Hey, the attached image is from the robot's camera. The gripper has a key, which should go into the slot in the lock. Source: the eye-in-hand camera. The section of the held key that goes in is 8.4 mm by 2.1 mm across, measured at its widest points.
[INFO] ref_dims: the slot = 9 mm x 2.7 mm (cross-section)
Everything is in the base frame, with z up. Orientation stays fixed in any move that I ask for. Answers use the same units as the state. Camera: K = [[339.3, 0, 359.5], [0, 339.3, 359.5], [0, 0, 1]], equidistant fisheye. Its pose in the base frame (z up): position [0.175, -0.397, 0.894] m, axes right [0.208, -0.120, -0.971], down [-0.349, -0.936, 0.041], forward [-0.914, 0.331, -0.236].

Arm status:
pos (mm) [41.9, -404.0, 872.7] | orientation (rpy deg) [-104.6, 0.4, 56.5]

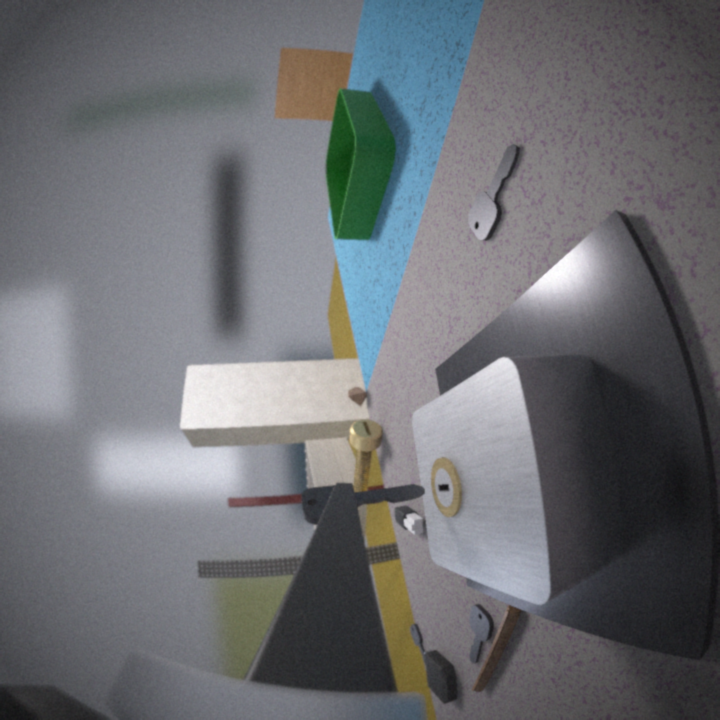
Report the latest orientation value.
[-104.6, 0.4, 56.5]

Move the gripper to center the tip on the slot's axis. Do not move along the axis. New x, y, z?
[56.4, -403.4, 872.7]
